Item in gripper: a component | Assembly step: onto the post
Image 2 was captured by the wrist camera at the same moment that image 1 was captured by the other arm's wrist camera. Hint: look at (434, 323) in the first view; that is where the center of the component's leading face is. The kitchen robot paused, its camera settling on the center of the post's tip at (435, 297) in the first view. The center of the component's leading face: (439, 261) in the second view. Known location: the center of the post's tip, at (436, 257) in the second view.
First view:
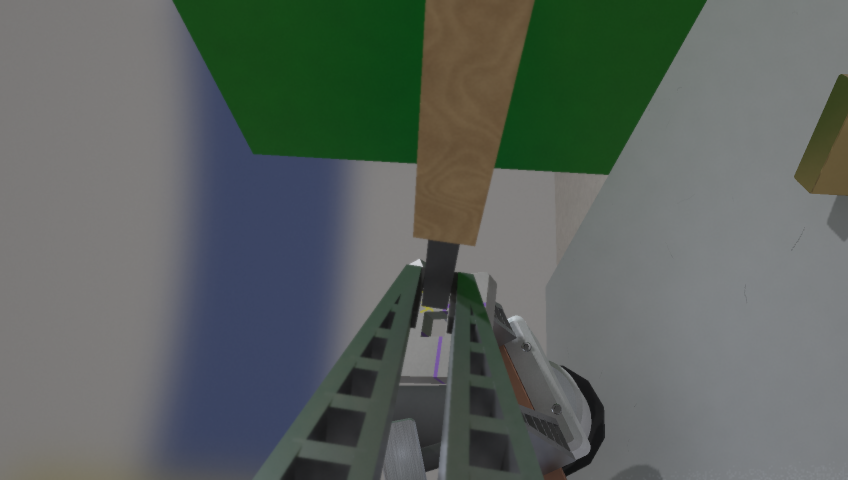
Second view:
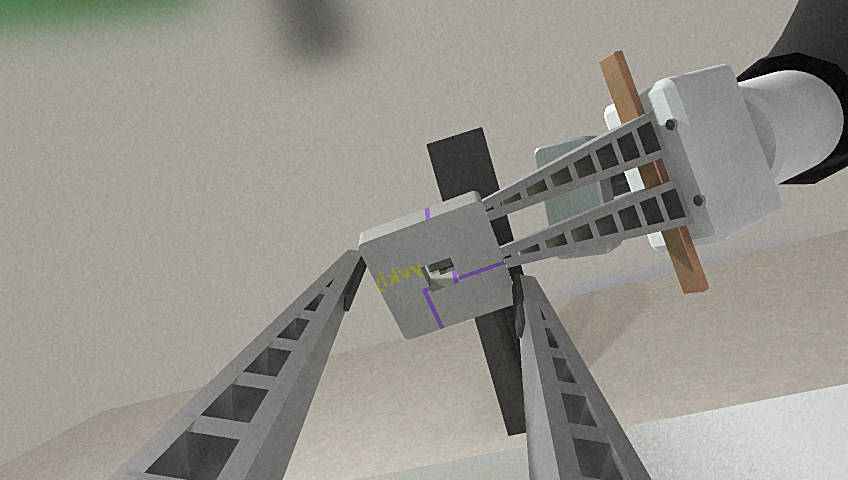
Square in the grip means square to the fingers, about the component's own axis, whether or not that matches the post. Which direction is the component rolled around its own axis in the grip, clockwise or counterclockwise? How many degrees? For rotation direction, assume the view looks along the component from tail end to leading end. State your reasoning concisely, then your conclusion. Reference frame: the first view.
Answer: Across its leading end, its midline runs from (426, 377) to (441, 274)
Square in the fingers, that would run from (451, 371) to (419, 281)
So it's rolled about 28° counterclockwise
=> counterclockwise, 28°
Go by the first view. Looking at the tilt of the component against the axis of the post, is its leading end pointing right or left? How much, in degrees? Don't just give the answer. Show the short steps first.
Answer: Leading end at (434, 323)
10 mm back along its center line: (447, 334)
If it were straight, that would be at (432, 335)
The difference has a component of 14.3 px right
At about 3.01 px/mm, that's 14.3 / 3.01 = 4.8 mm
Its tail end leans asin(4.8 / 10) = 29° that way, so its leading end points left
=> left, 29°
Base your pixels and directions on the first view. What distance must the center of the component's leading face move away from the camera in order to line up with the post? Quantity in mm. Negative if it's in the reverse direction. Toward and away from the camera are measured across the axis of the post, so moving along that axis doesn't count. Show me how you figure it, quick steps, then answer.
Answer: Leading end at (434, 323), post at (435, 297)
Gap along the axis ≈ 16.5 mm
Pushed straight on, it lands at (437, 302)
Its miss has a component of 4.2 px closer to the camera
Scale that way ≈ 3.09 px/mm
Offset = 4.2 / 3.09 = 1.4 mm
=> 1.4
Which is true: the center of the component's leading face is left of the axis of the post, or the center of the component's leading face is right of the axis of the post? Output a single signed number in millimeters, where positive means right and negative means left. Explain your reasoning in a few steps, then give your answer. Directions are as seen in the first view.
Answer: Leading end at (434, 323), post at (435, 297)
Gap along the axis ≈ 16.5 mm
Pushed straight on, it lands at (437, 302)
Its miss has a component of 2.6 px right
Scale that way ≈ 3.4 px/mm
Offset = 2.6 / 3.4 = 0.8 mm
=> 0.8
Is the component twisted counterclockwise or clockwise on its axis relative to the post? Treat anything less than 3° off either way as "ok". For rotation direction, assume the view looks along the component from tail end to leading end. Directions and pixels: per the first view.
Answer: ok
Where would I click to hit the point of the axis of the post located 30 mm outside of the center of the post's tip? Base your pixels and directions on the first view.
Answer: (430, 335)
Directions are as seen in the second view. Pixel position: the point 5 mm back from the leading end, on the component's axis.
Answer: (440, 271)
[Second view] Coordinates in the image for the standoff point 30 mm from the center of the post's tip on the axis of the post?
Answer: (430, 264)
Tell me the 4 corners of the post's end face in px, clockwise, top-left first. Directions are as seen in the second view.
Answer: (424, 252), (442, 245), (448, 263), (430, 270)
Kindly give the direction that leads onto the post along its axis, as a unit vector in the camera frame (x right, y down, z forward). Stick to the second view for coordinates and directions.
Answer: [0.07, -0.01, 1.00]
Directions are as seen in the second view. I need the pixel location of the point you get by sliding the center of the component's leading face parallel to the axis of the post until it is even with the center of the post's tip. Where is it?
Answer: (441, 258)
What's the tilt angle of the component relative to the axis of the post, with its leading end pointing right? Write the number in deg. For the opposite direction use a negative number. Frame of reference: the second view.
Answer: -6
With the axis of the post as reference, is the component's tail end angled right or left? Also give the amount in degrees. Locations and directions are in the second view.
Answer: right, 6°
